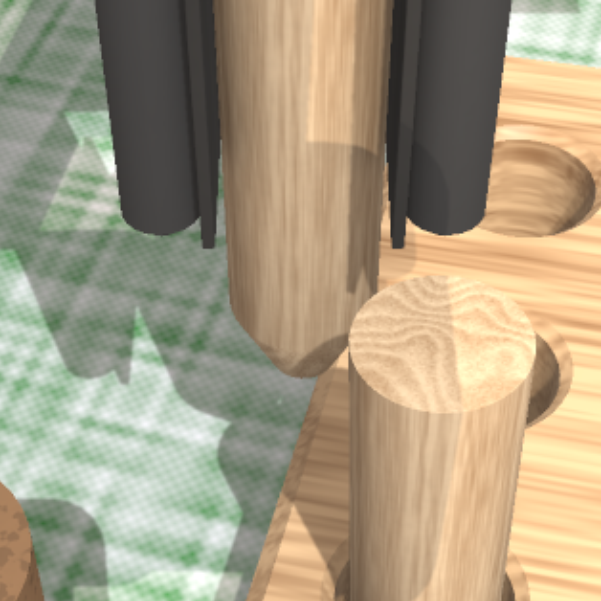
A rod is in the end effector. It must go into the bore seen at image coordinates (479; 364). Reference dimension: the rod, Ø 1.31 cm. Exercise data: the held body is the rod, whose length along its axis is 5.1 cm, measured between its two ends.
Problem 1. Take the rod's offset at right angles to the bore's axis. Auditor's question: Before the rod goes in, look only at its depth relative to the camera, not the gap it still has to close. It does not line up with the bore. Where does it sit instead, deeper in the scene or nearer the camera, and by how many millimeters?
Nearer the camera, 5.1 mm

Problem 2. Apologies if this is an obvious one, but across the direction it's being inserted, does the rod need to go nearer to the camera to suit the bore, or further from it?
further

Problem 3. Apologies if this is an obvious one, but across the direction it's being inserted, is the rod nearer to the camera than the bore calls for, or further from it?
nearer

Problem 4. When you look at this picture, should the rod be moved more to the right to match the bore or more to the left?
right

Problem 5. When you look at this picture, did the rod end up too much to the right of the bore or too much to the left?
left

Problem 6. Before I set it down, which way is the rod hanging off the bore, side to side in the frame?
Left
